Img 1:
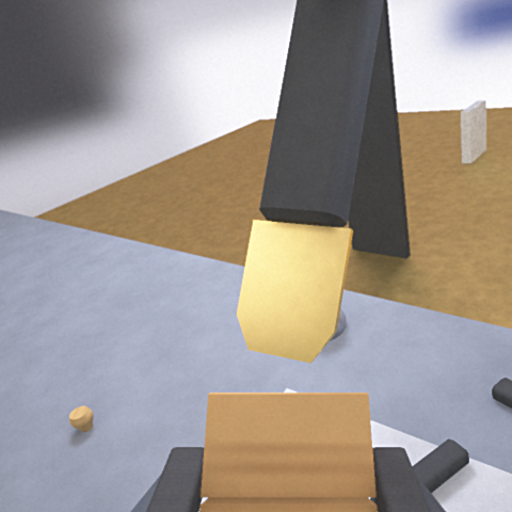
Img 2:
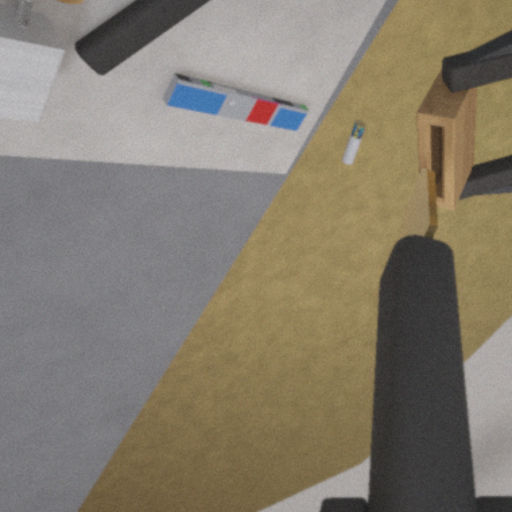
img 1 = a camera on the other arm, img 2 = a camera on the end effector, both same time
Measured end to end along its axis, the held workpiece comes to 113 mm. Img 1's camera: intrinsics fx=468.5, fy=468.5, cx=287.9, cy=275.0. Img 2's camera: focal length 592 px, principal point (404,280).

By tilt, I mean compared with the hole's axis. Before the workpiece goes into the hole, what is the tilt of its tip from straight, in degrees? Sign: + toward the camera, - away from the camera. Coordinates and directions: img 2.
-17°

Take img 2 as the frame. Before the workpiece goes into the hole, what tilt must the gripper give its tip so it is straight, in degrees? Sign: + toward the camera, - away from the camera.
+17°

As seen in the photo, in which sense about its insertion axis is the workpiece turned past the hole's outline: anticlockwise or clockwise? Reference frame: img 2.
clockwise

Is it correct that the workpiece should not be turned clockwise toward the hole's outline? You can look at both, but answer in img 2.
Yes

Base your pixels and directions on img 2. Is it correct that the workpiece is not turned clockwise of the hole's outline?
No

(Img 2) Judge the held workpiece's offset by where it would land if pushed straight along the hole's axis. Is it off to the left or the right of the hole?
left

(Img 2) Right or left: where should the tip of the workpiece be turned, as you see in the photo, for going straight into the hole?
right

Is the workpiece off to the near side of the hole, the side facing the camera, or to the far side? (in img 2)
far

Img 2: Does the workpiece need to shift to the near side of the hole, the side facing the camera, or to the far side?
near

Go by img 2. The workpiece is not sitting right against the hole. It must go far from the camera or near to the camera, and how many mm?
Near to the camera, by 3.1 mm.
